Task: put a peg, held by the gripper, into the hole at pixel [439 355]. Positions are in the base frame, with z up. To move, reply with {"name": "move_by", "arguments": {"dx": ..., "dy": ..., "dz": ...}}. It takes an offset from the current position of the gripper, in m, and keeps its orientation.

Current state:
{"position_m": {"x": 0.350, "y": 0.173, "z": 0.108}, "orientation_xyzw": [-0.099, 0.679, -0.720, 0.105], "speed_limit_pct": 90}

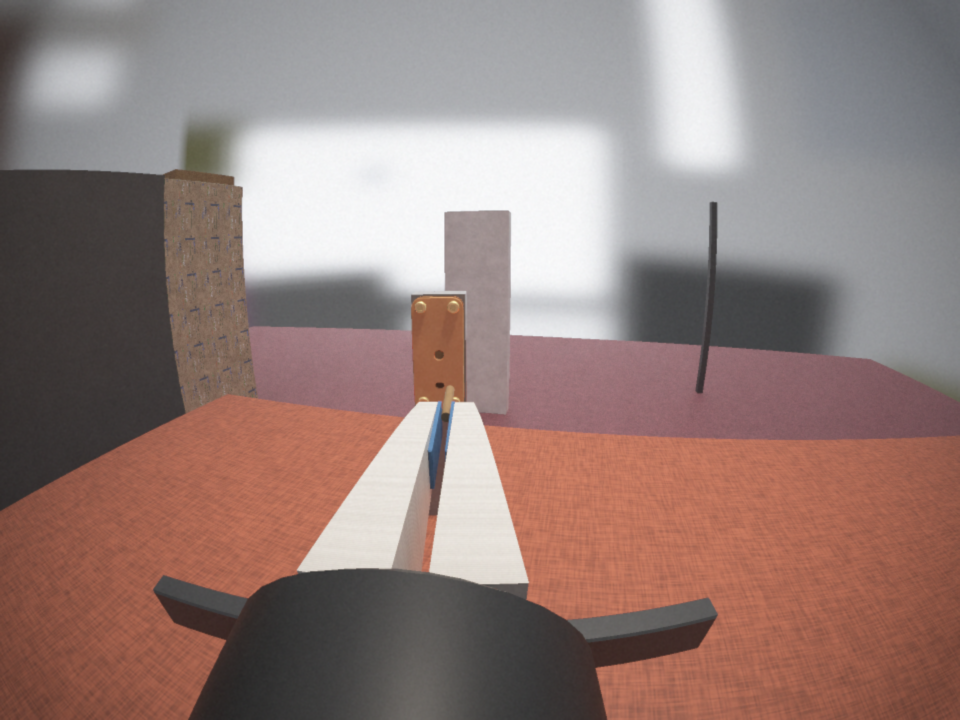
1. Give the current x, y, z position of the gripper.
{"x": 0.350, "y": 0.173, "z": 0.108}
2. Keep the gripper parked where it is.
{"name": "move_by", "arguments": {"dx": 0.000, "dy": 0.000, "dz": 0.000}}
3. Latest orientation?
[-0.099, 0.679, -0.720, 0.105]
